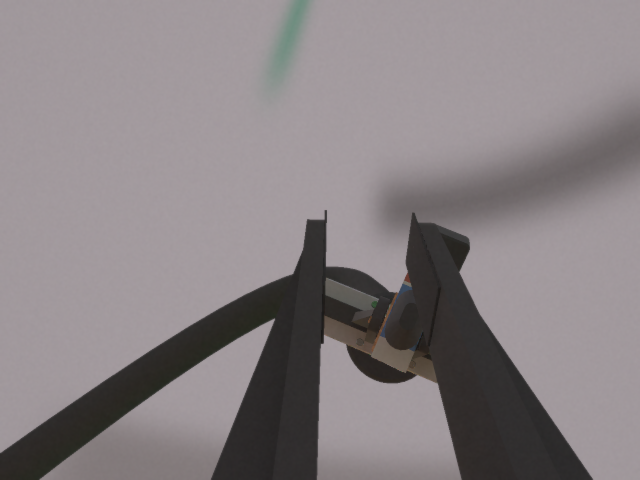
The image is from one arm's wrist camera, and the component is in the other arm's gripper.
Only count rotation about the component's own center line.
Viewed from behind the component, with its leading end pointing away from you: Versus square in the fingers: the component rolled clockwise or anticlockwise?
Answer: Anticlockwise
